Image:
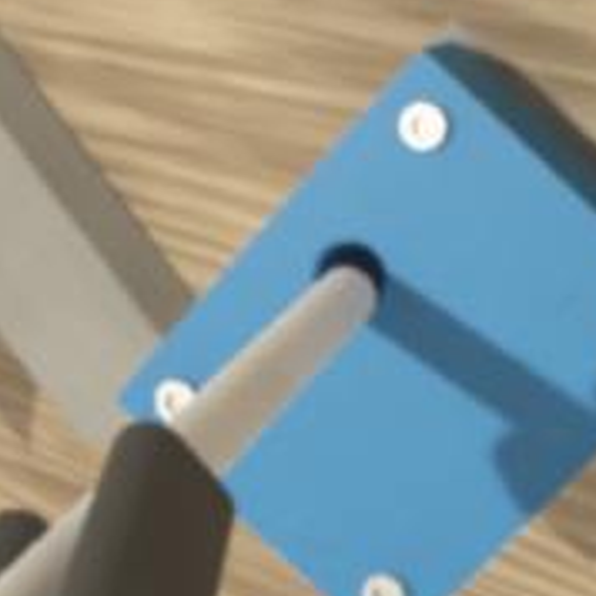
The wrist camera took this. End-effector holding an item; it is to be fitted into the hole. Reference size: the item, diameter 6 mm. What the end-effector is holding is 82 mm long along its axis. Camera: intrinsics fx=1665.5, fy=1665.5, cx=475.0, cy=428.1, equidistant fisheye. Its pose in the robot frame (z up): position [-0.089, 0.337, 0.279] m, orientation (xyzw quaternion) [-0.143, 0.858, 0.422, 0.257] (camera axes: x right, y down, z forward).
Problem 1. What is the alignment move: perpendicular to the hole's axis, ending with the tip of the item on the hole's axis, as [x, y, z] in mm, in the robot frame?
[0.9, -0.8, -0.2]

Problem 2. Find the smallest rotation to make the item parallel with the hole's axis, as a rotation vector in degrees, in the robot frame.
[4, -1, 1]

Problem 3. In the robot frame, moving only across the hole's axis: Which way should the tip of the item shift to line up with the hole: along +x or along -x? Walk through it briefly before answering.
Move right ≈ -0.6 mm, along [-0.89, -0.13, -0.44]
Move down in the image ≈ -1.0 mm, along [-0.36, 0.80, 0.48]
x: -0.6 × -0.89 + -1.0 × -0.36 = 0.9 mm
Final answer: +x

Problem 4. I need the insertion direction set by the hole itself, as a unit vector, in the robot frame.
[0.29, 0.59, -0.75]

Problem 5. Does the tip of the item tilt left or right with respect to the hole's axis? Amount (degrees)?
2° right

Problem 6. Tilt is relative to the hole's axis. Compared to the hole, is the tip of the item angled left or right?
Right.

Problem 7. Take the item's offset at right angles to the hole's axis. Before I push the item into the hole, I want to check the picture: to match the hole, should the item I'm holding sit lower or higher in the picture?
higher

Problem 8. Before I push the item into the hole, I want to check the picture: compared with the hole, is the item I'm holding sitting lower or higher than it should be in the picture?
lower

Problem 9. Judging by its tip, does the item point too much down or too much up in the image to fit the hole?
up
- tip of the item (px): (346, 296)
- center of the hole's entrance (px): (350, 278)
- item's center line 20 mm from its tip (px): (287, 355)
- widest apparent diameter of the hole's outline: 70 px
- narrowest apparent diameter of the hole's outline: 66 px
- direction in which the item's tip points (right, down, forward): [0.20, -0.34, 0.92]
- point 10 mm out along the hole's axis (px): (326, 297)
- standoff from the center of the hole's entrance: 4.4 mm
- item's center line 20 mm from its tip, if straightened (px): (294, 339)
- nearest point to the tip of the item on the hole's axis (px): (340, 286)
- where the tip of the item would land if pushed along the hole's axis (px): (356, 288)
